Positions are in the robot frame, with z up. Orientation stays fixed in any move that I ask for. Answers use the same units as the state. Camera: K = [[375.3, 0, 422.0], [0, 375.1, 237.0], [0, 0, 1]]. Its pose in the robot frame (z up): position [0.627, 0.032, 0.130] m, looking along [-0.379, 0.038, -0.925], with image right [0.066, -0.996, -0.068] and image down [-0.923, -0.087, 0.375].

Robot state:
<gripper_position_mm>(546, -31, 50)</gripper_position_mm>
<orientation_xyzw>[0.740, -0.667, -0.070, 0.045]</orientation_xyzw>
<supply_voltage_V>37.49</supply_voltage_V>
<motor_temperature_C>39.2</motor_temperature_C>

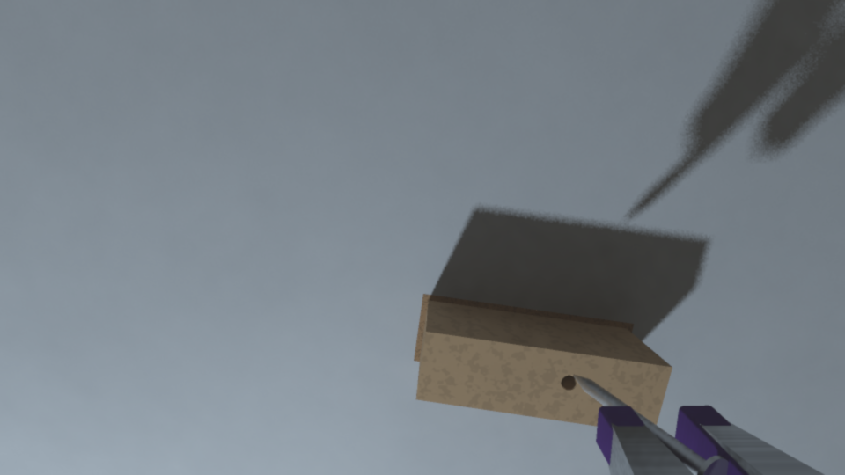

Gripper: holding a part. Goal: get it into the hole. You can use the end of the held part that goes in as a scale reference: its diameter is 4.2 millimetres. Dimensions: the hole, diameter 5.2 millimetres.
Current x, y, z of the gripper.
(546, -31, 50)

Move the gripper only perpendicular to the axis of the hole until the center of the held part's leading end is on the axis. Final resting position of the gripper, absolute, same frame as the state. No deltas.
(541, -32, 51)
